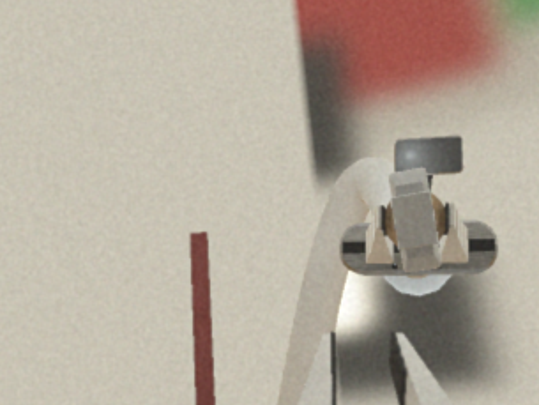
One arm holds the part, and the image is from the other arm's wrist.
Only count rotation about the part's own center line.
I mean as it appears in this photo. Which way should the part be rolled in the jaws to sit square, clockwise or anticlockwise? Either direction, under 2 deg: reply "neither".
Clockwise
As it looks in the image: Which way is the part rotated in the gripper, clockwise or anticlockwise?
Anticlockwise
